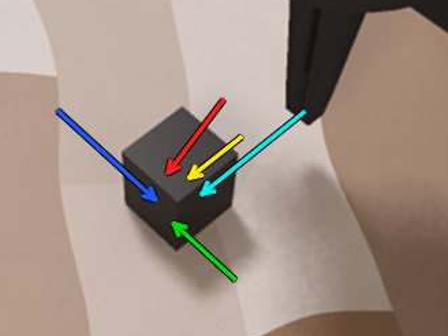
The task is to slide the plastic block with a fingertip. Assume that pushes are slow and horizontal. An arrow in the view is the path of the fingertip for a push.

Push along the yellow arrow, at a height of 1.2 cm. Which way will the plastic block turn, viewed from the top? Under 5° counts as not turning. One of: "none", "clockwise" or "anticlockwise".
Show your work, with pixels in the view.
The push goes from [240, 137] to [189, 177].
In the view, it goes mostly left.
The center of mass is at [179, 179]. Projected to the push's height, it's at [179, 187].
The push's line passes through the center of mass.
Pushing left, through the center of mass, slides it with almost no turn.
Answer: none
